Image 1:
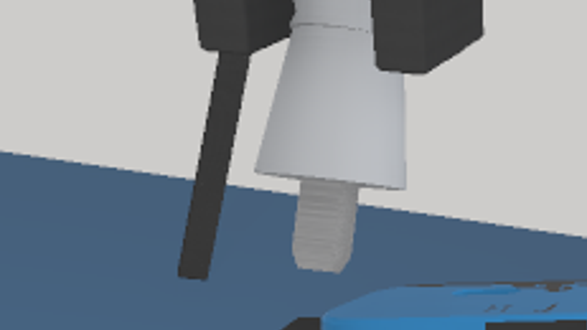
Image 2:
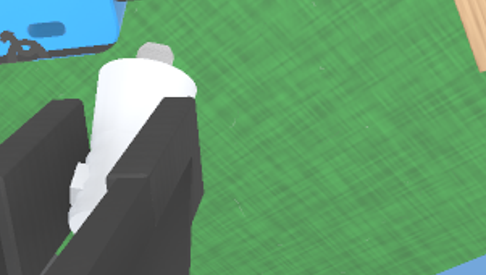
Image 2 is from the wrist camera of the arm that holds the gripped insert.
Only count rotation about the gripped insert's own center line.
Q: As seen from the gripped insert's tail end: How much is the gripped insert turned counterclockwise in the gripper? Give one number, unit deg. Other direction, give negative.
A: -16

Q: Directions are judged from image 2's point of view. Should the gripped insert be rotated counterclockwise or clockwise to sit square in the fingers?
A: Counterclockwise

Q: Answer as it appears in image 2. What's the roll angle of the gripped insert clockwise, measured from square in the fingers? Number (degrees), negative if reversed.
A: 16
